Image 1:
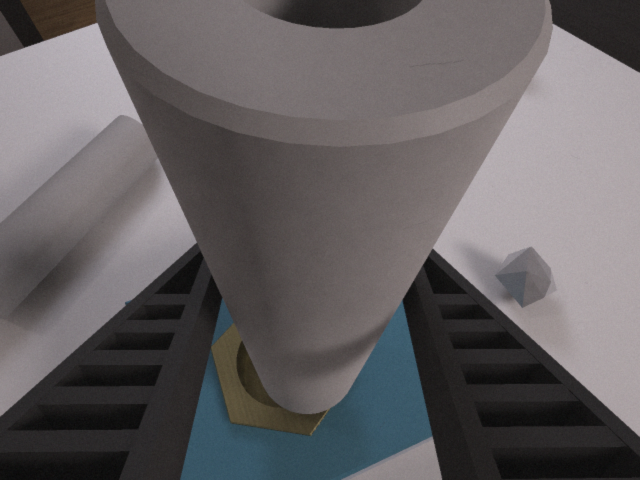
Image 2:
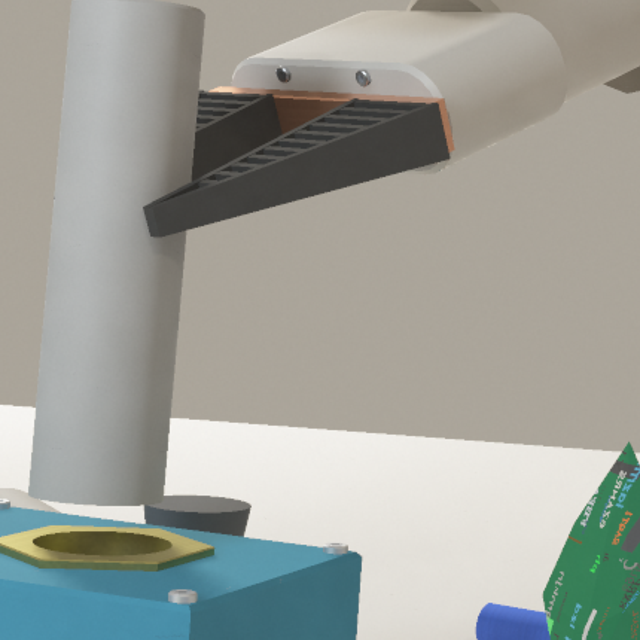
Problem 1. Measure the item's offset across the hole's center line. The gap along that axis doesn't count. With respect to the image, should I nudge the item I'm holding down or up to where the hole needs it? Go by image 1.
up
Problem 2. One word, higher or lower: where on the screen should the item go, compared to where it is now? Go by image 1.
higher
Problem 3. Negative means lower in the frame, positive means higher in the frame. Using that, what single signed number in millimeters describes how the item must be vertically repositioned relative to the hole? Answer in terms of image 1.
+4 mm
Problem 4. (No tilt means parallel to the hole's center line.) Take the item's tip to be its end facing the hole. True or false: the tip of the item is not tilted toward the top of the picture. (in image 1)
False
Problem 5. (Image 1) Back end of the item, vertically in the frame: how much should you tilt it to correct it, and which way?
2°, up
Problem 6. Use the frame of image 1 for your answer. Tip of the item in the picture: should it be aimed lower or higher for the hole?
lower
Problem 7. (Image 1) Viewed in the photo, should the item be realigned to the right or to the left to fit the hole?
Left
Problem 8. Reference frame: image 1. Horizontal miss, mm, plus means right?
9 mm
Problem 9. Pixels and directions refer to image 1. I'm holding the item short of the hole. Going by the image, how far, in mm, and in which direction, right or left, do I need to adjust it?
9 mm, left
